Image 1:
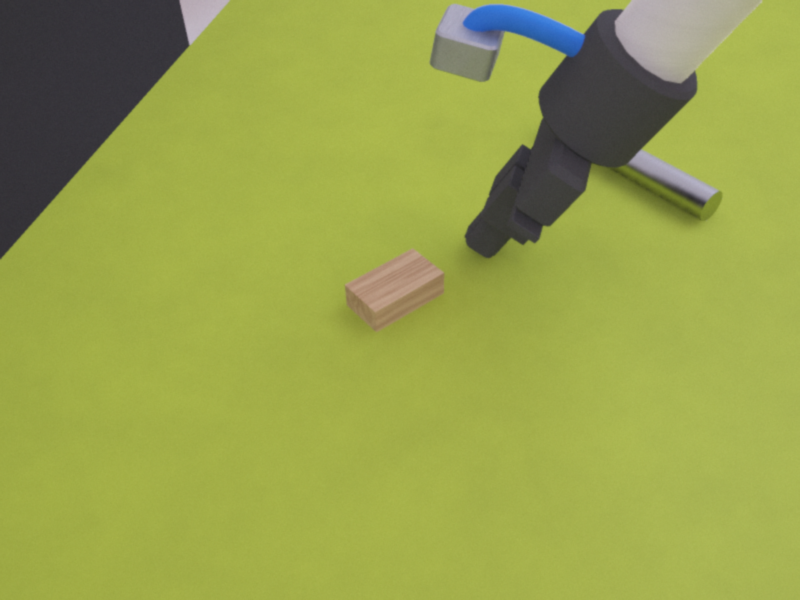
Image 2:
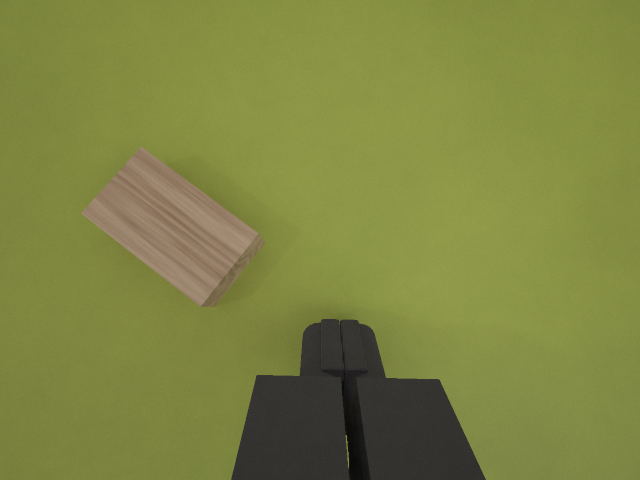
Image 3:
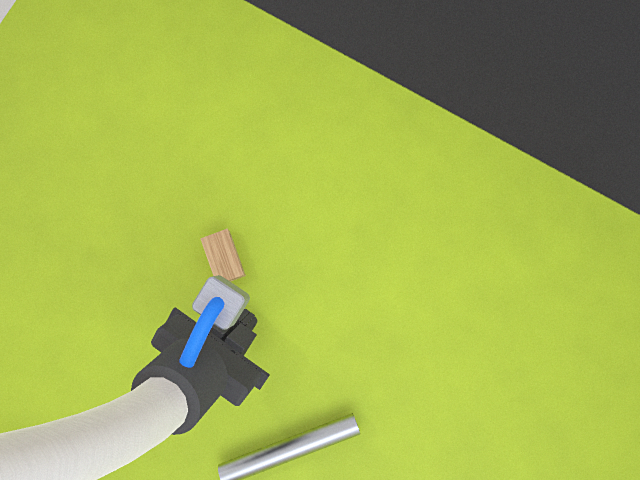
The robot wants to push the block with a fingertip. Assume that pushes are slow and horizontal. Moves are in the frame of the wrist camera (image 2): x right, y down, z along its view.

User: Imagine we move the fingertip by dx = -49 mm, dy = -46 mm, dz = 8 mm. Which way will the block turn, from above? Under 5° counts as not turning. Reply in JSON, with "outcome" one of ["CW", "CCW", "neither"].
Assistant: {"outcome": "CCW"}

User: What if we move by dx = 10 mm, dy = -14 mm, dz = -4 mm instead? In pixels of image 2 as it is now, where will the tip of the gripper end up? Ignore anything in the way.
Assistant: (366, 313)

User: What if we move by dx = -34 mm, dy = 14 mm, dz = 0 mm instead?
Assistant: (248, 385)
